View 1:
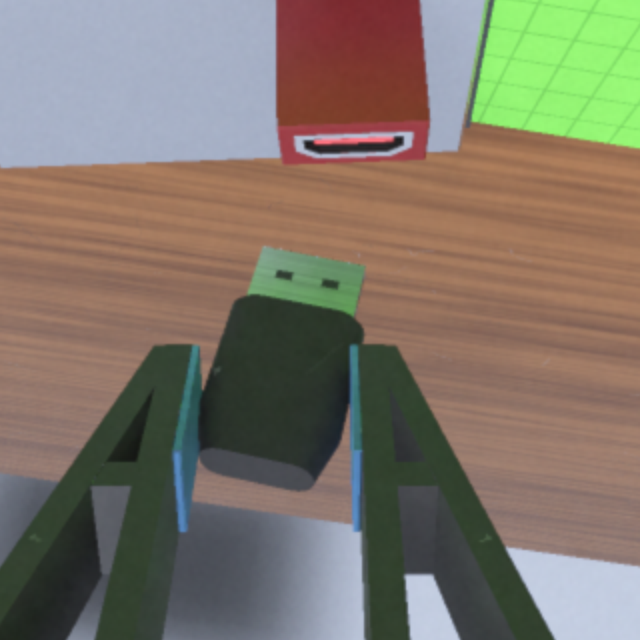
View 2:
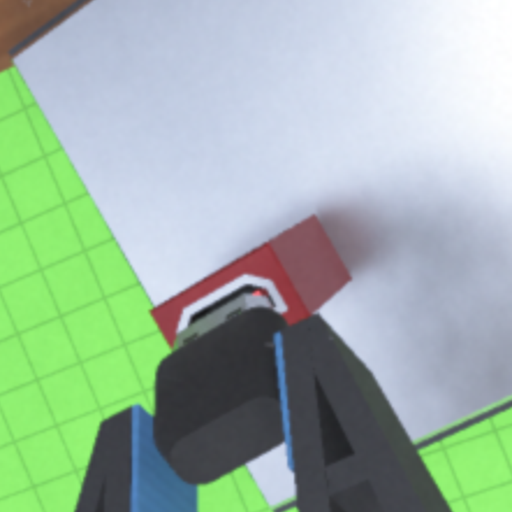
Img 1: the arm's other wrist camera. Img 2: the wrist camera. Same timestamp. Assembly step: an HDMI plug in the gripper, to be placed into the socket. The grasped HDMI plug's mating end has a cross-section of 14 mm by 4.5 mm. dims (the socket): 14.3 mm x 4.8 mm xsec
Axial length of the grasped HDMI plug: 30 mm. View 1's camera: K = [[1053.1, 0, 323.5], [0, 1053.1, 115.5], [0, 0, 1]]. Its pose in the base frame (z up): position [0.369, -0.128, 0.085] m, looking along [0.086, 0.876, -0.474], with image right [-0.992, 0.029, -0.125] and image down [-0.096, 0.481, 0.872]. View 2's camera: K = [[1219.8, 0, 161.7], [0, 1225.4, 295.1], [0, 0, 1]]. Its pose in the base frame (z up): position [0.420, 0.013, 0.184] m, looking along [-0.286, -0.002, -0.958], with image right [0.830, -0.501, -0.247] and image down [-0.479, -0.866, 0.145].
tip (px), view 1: (314,265)
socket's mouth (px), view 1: (353,145)
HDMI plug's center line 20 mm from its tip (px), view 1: (278,392)
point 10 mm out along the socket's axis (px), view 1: (356,209)
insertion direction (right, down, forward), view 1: [-0.03, -0.88, 0.48]
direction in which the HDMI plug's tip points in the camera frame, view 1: [0.21, -0.67, 0.71]
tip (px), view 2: (220,326)
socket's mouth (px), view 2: (226,314)
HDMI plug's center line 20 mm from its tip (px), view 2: (226,397)
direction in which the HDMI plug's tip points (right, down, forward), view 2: [0.01, -0.36, 0.93]
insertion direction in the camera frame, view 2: [0.37, -0.22, 0.90]
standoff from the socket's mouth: 18.0 mm
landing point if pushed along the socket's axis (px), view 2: (262,295)
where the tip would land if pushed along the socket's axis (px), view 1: (311,146)
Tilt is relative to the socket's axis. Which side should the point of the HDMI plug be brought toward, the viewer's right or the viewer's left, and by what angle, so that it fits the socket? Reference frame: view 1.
The viewer's left, 13°
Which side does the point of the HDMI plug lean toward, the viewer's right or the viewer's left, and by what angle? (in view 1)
The viewer's right, 13°
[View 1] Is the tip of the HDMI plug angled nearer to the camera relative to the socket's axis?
no
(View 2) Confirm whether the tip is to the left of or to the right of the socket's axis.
right
